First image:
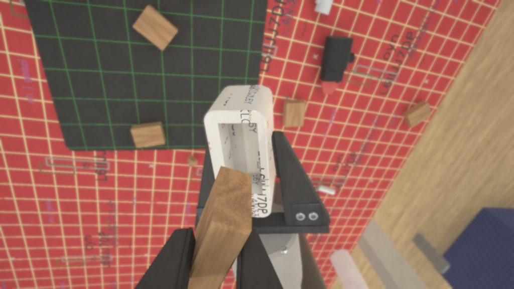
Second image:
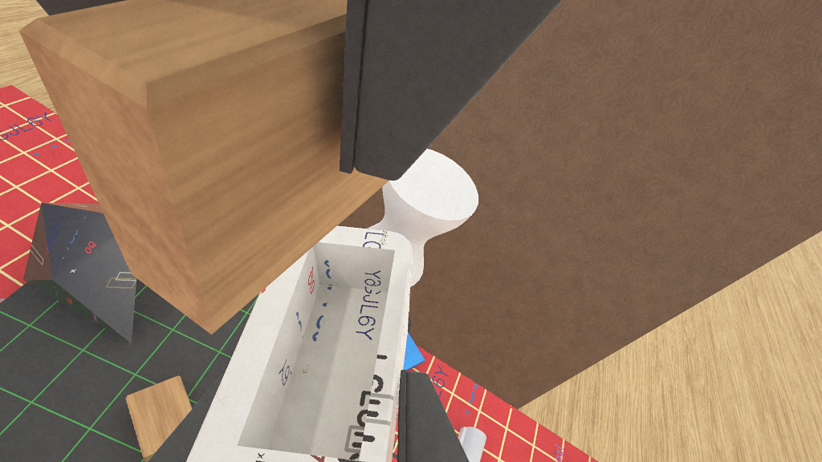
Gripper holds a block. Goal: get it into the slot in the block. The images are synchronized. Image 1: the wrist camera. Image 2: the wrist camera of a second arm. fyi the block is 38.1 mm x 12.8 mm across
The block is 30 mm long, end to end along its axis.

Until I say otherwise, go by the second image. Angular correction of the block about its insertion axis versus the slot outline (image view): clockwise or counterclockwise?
counterclockwise
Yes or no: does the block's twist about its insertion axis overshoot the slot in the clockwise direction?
Yes
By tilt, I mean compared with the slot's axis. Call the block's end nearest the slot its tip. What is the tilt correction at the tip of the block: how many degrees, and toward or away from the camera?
4° toward the camera
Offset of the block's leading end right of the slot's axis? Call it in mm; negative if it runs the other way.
-3.1
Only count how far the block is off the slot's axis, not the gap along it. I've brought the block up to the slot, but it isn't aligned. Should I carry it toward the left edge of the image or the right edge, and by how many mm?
The right edge, 3.1 mm
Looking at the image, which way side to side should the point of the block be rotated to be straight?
Right
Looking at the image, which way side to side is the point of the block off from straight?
Left
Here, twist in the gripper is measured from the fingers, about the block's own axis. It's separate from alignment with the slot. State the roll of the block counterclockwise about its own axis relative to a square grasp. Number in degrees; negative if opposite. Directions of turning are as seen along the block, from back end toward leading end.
-21
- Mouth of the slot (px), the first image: [241, 161]
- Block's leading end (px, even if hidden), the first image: [222, 201]
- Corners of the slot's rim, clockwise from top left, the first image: [217, 123], [257, 123], [262, 194], [229, 192]
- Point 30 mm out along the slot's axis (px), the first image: [228, 201]
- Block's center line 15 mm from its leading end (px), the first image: [218, 229]
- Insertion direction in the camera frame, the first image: [0.14, -0.52, 0.84]
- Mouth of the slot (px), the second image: [330, 329]
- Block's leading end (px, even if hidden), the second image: [289, 219]
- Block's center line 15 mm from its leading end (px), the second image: [287, 131]
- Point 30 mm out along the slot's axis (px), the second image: [311, 217]
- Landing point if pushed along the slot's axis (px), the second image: [314, 330]
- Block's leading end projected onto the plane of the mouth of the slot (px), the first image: [236, 162]
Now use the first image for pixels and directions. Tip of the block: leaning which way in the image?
Left
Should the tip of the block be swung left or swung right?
It should be swung right.
